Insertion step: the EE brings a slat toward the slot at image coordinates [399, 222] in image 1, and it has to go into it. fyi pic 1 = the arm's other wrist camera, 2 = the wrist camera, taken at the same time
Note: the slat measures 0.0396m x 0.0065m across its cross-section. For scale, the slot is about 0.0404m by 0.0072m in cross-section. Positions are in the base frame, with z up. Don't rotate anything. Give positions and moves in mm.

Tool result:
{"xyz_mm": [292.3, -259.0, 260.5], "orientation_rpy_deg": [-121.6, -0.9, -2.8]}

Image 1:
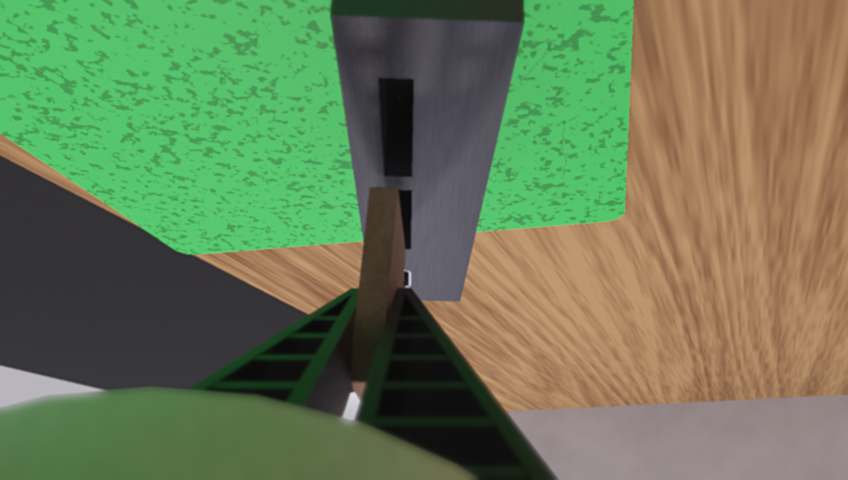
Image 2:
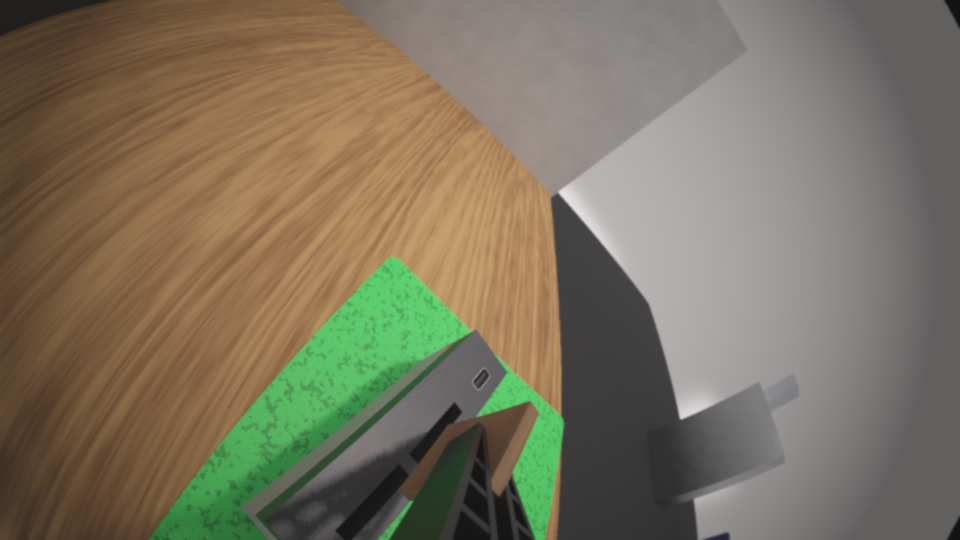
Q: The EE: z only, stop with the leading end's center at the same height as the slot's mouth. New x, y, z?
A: [292.3, -259.0, 250.3]
